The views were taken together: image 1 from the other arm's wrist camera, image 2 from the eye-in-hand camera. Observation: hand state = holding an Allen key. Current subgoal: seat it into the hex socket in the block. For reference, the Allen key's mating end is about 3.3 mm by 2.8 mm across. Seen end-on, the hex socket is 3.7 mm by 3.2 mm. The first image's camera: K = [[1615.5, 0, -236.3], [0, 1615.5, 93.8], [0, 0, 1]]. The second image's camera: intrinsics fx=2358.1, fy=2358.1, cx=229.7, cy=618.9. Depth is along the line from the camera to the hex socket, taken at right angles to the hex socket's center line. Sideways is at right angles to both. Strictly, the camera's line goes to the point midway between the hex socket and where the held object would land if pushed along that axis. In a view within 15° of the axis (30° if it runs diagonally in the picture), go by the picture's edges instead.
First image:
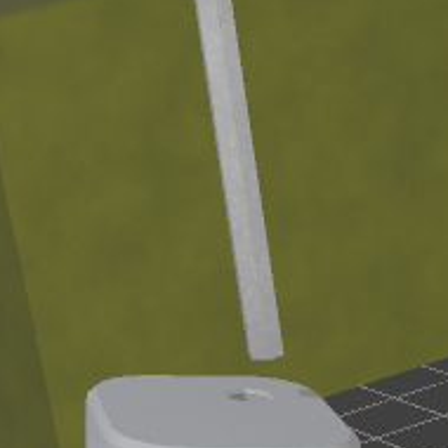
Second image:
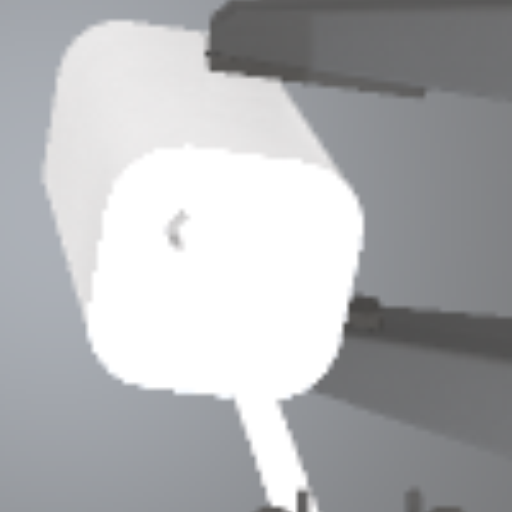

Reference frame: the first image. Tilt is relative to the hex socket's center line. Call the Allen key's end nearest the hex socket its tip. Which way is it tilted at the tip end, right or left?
right
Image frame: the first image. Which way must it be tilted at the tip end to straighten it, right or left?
left
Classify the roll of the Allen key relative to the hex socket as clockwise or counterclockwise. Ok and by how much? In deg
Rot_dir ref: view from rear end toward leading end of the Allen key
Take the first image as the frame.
Can't tell exactly from this view: somewhere between 25° clockwise and 4° counterclockwise. I'd look again from closer, or from another side.
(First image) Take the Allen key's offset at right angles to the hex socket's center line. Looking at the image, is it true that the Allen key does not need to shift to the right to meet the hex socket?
Yes
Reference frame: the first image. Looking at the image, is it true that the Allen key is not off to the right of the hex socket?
No
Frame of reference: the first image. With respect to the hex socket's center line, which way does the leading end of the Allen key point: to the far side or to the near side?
Far side
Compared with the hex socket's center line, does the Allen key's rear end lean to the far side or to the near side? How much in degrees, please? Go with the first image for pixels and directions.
Near side, 6°
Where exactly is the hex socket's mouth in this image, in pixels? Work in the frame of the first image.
(249, 395)
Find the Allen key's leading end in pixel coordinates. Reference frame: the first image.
(266, 355)
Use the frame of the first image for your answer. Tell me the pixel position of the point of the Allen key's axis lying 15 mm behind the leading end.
(242, 195)
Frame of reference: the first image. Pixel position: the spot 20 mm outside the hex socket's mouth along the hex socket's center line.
(254, 176)
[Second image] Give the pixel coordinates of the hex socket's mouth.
(186, 231)
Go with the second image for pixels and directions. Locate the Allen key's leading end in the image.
(196, 230)
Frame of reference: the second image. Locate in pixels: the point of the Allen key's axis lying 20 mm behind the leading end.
(242, 360)
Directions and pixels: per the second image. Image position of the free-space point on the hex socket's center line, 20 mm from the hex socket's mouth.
(223, 316)
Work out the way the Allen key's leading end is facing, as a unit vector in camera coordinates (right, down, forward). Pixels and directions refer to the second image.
[-0.18, -0.62, 0.76]
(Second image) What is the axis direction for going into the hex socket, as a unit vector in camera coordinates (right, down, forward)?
[-0.16, -0.46, 0.87]
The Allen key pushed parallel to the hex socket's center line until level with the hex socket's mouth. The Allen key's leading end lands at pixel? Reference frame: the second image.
(189, 215)
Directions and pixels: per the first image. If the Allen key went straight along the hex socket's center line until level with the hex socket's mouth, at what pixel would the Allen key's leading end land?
(265, 395)
